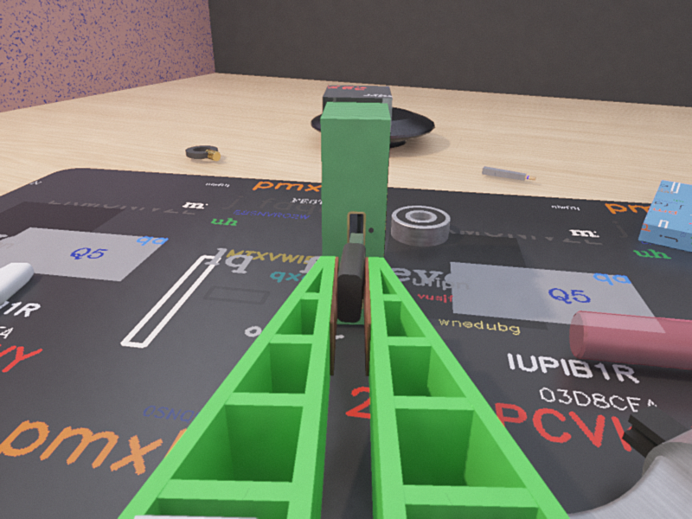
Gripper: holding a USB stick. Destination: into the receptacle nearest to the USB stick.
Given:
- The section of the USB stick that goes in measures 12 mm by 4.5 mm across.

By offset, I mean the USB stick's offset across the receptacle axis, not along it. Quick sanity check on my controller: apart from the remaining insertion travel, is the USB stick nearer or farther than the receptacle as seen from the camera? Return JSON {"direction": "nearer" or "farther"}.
{"direction": "farther"}
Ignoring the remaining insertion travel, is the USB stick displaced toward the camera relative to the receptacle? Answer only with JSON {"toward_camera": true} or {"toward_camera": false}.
{"toward_camera": false}
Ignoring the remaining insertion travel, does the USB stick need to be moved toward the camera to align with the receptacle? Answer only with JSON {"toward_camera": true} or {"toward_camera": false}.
{"toward_camera": true}
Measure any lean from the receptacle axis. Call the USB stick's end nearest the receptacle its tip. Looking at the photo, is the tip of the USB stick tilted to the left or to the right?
To the right.
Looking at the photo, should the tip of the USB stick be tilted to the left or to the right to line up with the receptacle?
To the left.
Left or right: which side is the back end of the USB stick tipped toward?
Left
